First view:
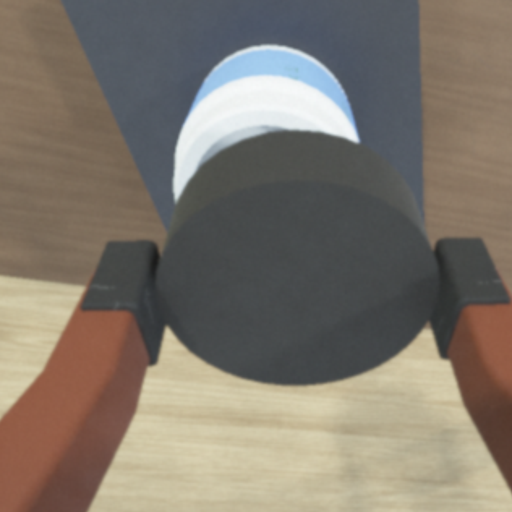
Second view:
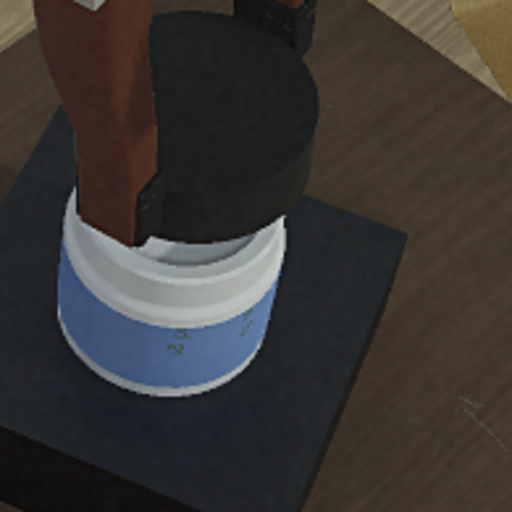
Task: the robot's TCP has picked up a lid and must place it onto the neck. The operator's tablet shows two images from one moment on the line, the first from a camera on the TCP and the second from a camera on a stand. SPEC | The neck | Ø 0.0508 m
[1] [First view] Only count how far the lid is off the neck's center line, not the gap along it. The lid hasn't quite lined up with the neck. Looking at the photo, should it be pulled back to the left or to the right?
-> It should be pulled back to the left.

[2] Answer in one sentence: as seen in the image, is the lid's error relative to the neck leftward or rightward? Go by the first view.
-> Its error is rightward.

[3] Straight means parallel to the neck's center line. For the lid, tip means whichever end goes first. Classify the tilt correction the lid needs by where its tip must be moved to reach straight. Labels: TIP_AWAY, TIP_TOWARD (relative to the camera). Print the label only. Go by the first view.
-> TIP_AWAY

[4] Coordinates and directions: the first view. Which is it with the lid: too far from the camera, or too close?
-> Too close to the camera, 4.9 mm.

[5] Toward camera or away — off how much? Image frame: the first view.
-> 4.9 mm toward the camera.
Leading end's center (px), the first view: (297, 248)
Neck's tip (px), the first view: (269, 202)
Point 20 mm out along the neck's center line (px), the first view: (266, 243)
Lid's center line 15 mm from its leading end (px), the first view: (299, 294)
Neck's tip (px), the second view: (180, 195)
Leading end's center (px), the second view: (192, 150)
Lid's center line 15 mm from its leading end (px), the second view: (195, 107)
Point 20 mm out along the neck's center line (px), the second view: (189, 144)
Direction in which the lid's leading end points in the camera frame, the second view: [0.03, 0.68, 0.73]
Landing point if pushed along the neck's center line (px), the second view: (179, 224)
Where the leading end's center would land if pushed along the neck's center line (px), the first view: (296, 186)
